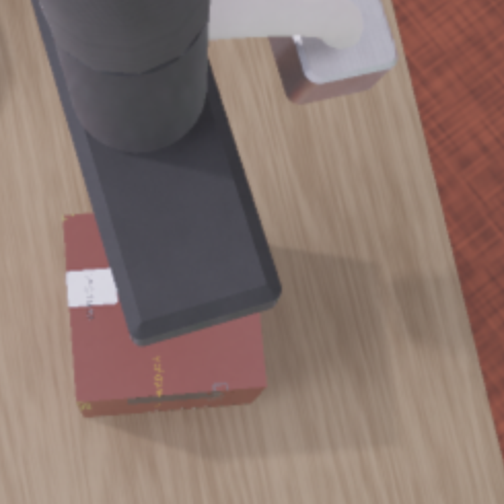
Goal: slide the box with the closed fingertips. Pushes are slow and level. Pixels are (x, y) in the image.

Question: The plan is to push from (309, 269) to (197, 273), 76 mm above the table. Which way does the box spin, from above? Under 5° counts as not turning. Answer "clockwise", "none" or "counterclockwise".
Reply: counterclockwise
